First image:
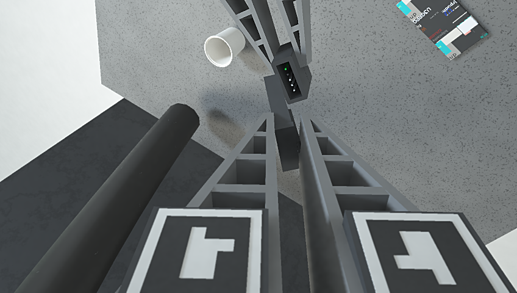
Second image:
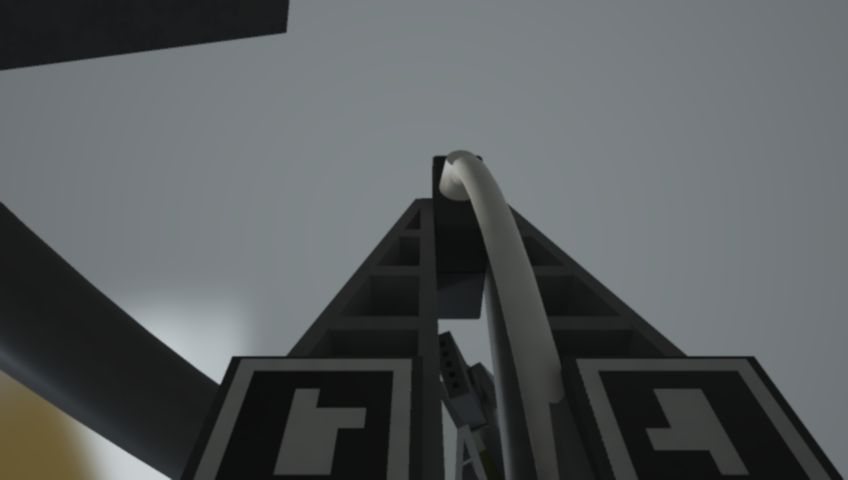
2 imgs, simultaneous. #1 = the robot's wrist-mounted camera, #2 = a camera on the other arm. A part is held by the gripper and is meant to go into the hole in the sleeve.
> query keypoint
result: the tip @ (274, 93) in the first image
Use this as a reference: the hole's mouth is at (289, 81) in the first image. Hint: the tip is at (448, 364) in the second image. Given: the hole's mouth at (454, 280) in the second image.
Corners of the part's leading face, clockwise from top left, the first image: (263, 76), (277, 73), (283, 109), (270, 112)
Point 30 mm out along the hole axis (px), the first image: (277, 115)
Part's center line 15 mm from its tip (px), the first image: (280, 119)
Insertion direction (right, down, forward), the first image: [0.21, -0.55, 0.81]
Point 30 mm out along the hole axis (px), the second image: (449, 363)
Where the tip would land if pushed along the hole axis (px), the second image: (452, 300)
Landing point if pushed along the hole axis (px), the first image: (283, 70)
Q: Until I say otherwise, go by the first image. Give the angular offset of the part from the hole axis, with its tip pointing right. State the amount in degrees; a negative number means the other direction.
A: -20
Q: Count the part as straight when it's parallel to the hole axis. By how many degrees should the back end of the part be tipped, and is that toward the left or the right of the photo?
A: 20°, toward the left.
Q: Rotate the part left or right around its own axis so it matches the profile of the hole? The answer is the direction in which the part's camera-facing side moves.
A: Left
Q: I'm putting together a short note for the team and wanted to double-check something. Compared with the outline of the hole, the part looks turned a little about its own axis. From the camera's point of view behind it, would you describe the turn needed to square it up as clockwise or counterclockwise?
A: Counterclockwise
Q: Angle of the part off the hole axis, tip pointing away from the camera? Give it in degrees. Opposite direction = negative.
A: -2
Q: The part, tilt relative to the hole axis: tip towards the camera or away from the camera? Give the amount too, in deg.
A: 2° towards
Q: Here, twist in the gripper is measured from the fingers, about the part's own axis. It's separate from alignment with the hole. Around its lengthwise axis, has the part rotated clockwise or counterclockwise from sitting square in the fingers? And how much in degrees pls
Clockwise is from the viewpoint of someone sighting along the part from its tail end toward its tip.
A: 11° counterclockwise
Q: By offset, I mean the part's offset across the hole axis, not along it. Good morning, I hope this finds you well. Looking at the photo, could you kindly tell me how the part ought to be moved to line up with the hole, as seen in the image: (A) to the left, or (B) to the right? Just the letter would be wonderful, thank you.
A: B
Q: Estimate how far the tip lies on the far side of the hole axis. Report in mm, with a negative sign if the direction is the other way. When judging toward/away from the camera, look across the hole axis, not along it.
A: -3
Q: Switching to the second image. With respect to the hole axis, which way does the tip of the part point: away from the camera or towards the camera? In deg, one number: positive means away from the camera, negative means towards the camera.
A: -16
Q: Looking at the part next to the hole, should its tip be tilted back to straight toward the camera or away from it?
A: Its tip should be tilted back away from the camera.
